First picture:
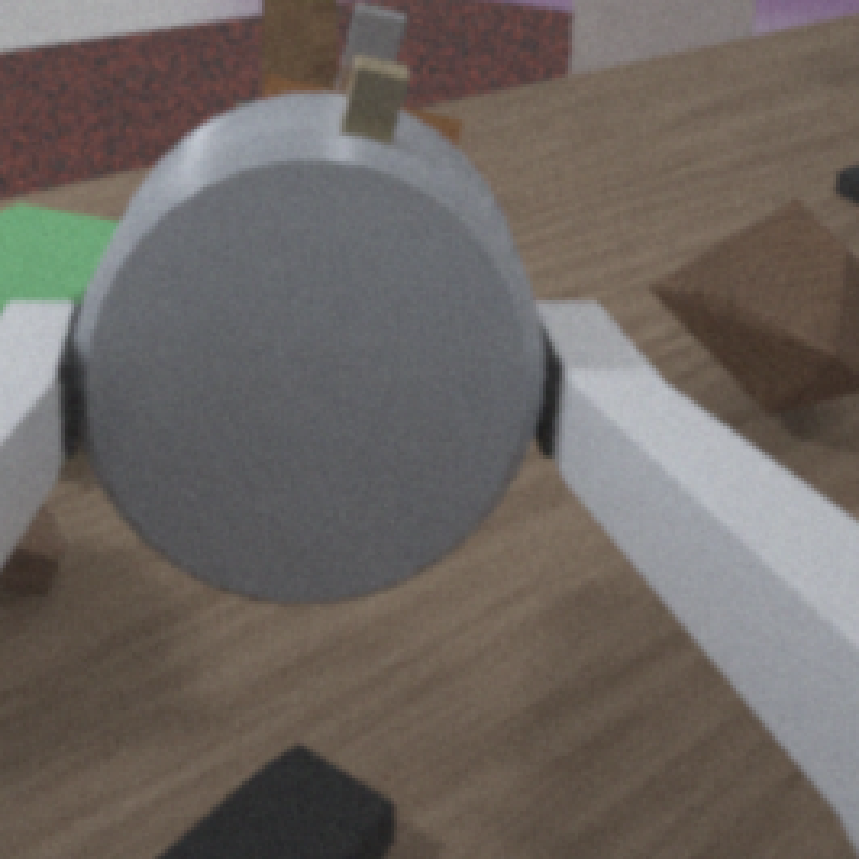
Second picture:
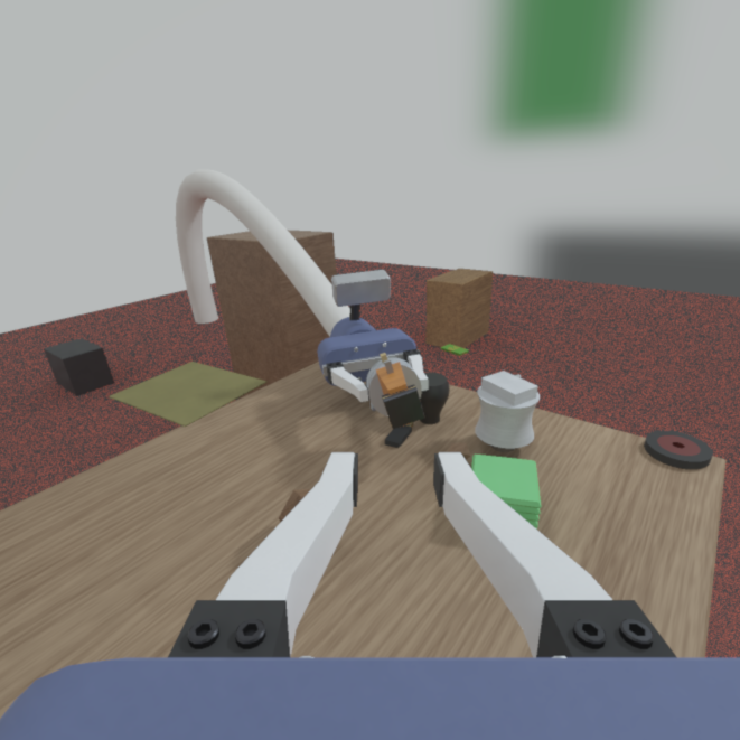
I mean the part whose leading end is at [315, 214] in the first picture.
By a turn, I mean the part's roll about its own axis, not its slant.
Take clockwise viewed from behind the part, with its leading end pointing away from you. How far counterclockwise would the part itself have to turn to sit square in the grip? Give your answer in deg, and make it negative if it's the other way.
+13
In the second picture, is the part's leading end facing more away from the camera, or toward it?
Toward
